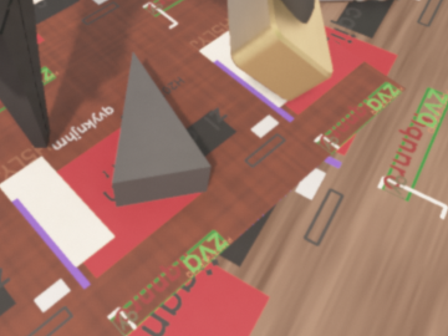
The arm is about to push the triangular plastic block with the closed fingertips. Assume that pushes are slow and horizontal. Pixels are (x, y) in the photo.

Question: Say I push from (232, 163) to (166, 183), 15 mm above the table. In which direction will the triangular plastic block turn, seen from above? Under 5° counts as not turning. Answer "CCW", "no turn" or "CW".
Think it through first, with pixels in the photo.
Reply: In the photo, it goes mostly left.
The center of mass is at (151, 143).
The push's line passes below the center of mass.
Pushing left, below the center of mass, turns it clockwise.
Answer: CW
